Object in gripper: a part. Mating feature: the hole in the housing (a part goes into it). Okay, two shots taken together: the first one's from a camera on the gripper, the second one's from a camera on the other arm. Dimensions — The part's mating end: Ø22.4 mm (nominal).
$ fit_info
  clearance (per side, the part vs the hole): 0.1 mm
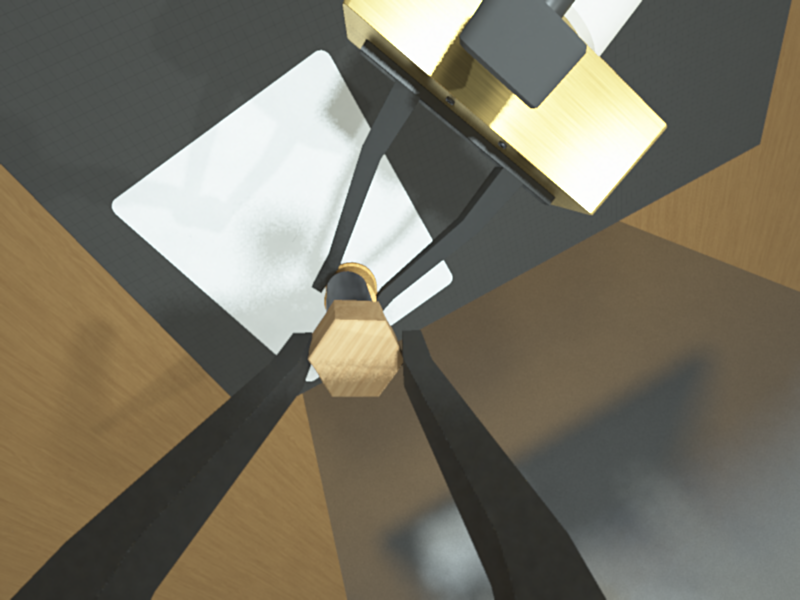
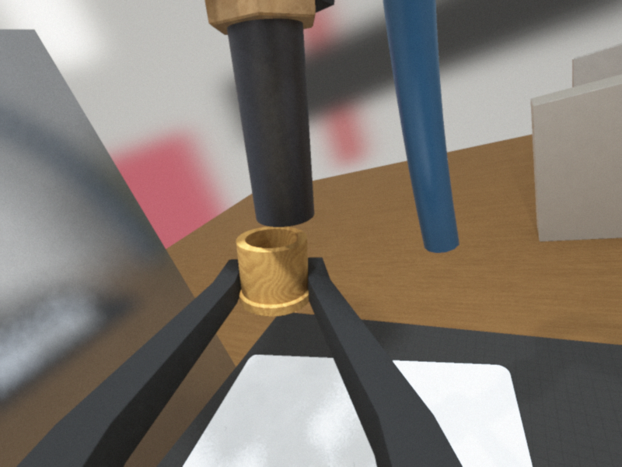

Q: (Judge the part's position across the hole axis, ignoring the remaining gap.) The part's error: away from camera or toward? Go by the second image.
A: Toward the camera.
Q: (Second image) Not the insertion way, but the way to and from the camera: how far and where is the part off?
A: 9.3 mm too close to the camera
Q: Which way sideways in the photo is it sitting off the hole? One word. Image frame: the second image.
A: right
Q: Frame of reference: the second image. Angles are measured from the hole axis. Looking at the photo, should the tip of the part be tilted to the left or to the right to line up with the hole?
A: To the left.
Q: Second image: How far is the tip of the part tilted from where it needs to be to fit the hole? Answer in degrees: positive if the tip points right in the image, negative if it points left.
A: +3.2°
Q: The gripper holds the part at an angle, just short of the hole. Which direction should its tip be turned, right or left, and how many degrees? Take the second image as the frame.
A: Left, 3.2 degrees
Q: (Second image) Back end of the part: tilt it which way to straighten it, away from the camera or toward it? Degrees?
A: Away from the camera, 4.7°
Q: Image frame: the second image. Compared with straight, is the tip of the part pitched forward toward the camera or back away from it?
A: The tip is pitched back away from the camera.
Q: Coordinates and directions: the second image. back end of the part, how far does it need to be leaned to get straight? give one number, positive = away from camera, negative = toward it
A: +4.7°
